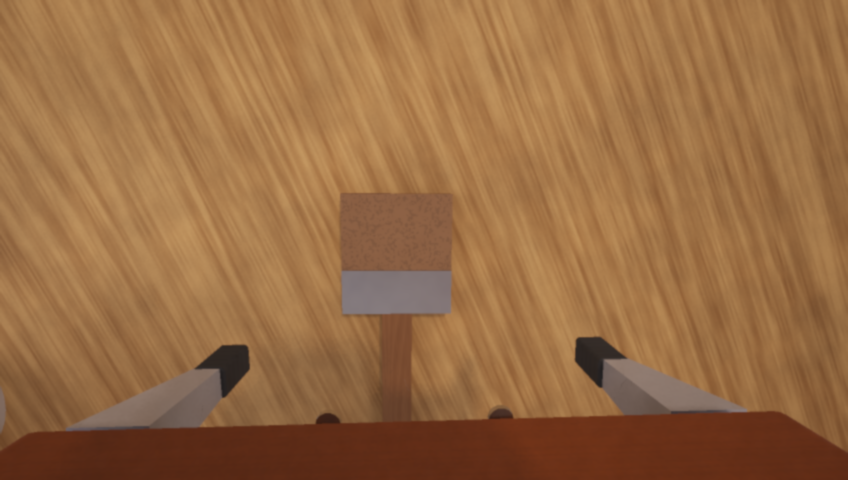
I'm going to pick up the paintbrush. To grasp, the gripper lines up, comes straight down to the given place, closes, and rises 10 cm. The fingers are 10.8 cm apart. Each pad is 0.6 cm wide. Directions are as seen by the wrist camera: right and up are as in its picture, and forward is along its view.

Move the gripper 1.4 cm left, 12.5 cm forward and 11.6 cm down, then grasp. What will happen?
It's held firmly, and lifts cleanly.
